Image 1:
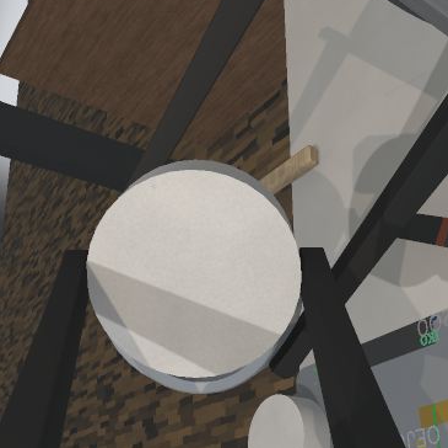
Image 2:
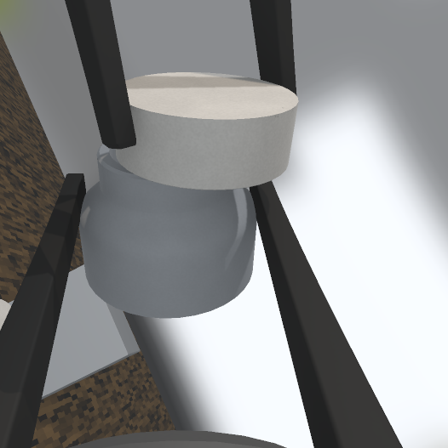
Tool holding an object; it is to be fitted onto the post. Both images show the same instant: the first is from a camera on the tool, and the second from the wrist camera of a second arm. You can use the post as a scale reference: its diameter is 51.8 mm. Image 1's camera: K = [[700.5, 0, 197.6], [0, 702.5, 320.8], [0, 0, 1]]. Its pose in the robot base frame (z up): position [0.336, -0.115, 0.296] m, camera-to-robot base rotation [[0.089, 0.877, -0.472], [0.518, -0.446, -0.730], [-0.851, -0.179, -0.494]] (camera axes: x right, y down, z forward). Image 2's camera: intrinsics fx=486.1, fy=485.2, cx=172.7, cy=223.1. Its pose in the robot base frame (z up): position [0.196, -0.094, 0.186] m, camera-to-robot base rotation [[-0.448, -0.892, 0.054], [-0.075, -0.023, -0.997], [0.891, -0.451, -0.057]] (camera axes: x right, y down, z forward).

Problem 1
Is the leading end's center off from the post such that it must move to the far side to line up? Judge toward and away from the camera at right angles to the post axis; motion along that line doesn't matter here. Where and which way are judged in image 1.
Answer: Yes
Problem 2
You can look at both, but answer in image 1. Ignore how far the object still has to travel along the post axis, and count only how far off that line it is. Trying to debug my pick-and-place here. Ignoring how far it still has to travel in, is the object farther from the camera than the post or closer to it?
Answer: Closer
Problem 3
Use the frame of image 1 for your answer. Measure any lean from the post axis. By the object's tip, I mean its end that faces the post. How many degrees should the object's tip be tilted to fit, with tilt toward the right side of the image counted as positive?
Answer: -4°
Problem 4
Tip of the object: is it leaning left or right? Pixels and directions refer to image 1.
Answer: Right.
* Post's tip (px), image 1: x=201, y=320
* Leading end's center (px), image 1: x=197, y=259
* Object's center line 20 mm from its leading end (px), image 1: x=193, y=278
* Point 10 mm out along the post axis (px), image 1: x=201, y=331
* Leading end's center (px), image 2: x=201, y=154
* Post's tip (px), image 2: x=166, y=147
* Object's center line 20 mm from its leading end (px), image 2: x=205, y=95
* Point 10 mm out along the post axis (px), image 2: x=165, y=122
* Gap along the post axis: 4 mm
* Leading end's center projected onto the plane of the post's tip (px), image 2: x=201, y=166
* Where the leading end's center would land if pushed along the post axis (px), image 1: x=197, y=255
